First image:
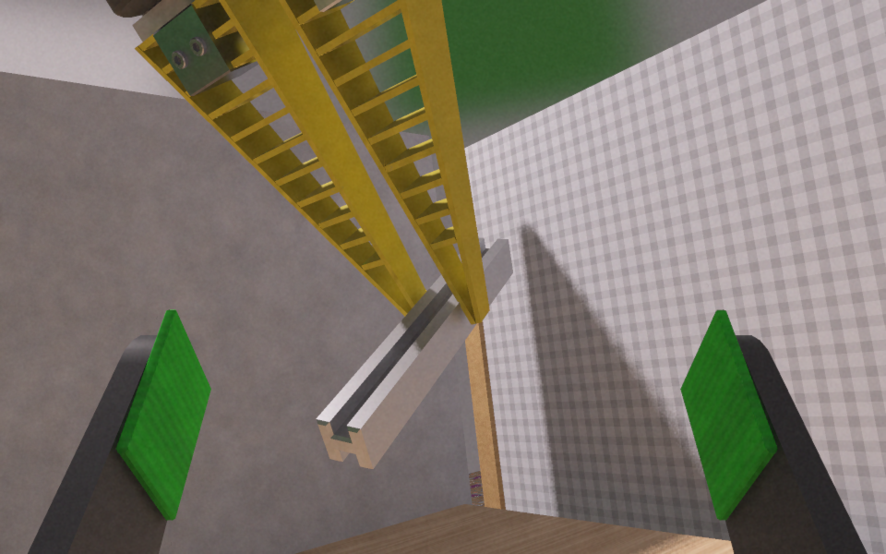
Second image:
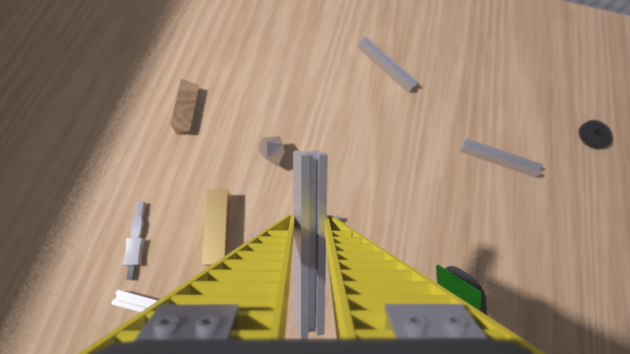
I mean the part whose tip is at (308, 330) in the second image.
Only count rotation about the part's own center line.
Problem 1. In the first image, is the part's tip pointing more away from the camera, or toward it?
toward
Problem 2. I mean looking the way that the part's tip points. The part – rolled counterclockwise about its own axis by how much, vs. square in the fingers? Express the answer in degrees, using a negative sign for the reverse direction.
18.8
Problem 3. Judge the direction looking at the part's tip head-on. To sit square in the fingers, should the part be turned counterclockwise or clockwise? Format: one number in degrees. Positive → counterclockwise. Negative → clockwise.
18.8
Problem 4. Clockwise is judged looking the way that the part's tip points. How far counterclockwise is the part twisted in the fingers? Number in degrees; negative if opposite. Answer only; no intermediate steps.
18.8
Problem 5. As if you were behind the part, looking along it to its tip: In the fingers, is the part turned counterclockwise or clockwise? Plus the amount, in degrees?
counterclockwise, 18.8°
